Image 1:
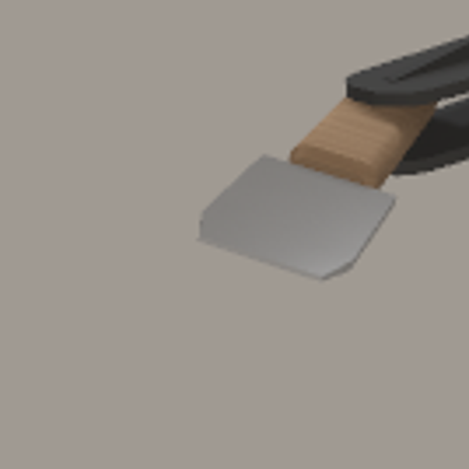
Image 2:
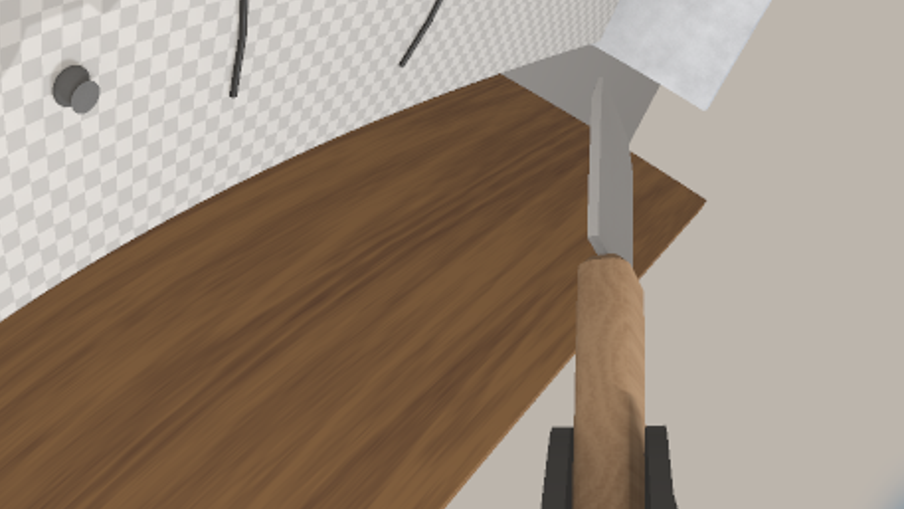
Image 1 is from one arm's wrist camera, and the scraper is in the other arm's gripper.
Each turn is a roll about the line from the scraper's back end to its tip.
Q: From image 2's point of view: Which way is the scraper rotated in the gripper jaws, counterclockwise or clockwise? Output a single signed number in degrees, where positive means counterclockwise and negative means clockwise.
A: +14
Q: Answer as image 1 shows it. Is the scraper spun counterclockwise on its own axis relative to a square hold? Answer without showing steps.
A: No
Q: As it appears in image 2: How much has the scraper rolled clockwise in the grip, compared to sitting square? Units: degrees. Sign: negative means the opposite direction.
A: -14
